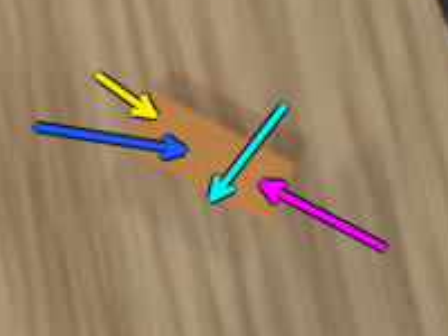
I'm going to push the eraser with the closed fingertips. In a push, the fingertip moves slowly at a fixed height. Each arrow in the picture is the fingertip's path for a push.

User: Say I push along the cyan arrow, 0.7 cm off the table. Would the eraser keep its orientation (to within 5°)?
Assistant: No.
